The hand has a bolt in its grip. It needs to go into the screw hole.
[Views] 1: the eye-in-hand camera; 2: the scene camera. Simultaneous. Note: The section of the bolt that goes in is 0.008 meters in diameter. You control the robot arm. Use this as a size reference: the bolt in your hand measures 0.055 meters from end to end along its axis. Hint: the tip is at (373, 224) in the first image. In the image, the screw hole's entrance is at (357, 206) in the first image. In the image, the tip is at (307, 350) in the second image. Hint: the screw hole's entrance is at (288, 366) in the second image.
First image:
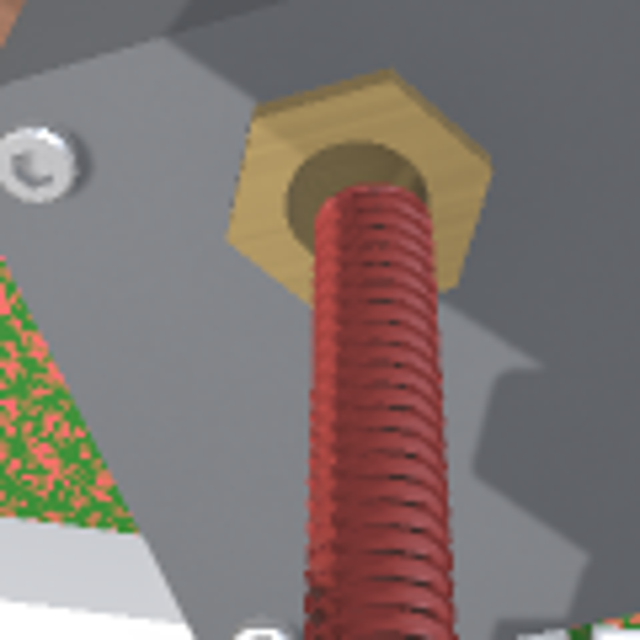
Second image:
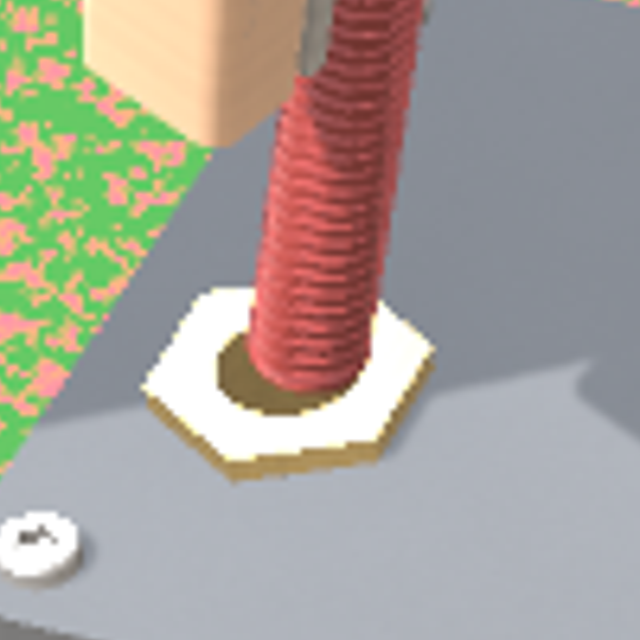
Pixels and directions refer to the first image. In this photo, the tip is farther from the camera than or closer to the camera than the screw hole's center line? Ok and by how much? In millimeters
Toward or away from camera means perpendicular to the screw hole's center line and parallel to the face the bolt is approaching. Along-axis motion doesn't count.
1 mm farther

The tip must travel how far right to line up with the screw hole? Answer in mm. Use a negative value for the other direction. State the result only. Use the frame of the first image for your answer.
-1

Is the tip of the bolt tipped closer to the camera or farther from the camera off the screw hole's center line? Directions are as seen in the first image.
closer

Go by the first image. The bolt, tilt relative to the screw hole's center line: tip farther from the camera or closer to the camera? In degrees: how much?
13° closer
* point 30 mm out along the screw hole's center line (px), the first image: (354, 504)
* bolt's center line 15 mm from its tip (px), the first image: (376, 399)
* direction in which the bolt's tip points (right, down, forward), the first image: [0.01, -0.73, 0.69]
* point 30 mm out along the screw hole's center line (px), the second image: (245, 0)
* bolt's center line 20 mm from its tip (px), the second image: (338, 141)
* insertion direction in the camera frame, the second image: [0.05, 0.74, 0.67]
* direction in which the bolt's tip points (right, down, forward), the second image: [-0.13, 0.63, 0.76]
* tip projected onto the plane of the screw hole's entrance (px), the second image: (309, 361)
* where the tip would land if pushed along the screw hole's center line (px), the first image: (373, 217)

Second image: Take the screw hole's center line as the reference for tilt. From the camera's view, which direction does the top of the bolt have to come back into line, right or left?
Left

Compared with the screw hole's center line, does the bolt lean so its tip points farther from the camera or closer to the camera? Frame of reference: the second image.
farther

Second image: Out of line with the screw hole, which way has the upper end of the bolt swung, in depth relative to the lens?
Toward the lens
